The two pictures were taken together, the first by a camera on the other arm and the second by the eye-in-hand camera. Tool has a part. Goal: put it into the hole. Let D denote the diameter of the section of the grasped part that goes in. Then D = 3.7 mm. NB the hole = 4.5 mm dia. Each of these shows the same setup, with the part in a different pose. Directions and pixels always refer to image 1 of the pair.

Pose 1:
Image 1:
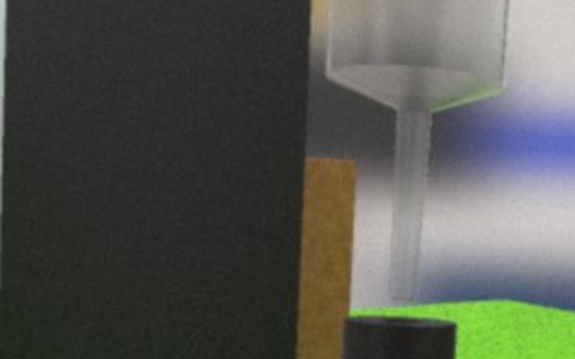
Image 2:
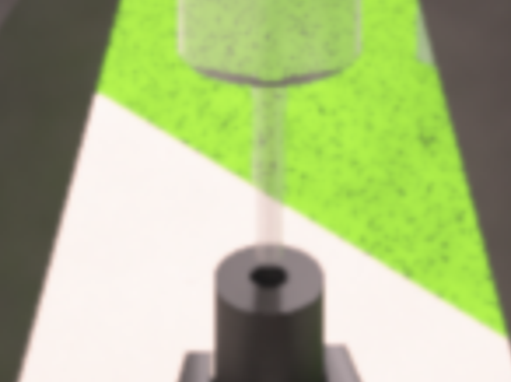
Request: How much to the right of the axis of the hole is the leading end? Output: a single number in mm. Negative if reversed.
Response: 0

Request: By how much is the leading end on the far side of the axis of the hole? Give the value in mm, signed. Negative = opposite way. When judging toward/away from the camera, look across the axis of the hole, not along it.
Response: 0

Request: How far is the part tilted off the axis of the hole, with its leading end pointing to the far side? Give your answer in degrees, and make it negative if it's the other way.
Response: 0
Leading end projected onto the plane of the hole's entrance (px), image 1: x=401, y=320

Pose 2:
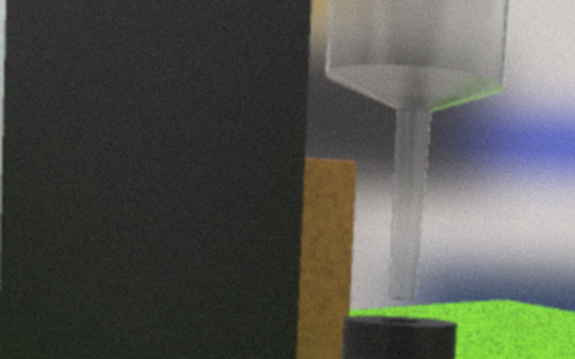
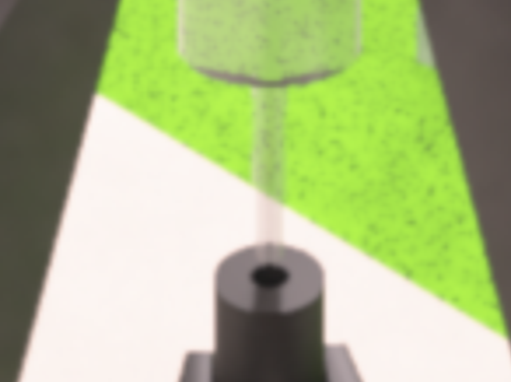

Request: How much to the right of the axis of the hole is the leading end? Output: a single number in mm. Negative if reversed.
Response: 0

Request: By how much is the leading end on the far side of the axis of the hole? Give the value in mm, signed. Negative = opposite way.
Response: 0

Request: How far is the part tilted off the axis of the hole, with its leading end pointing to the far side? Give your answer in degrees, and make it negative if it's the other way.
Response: 0
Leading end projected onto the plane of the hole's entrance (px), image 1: x=401, y=320

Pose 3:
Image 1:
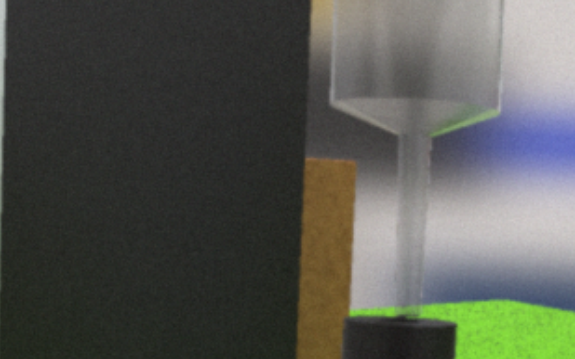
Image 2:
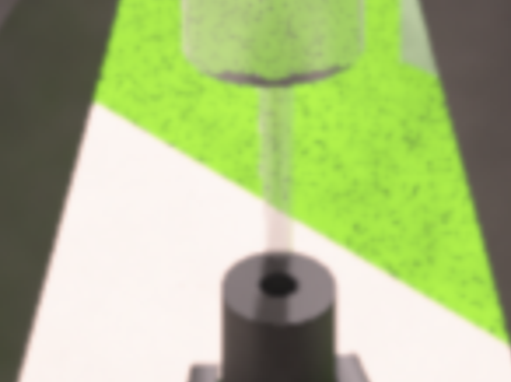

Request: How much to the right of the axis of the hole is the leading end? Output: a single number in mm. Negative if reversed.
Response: 1

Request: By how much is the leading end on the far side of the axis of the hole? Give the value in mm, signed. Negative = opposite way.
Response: 6

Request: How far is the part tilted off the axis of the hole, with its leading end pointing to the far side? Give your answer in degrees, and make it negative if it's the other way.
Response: 1
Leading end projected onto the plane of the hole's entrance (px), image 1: x=407, y=316
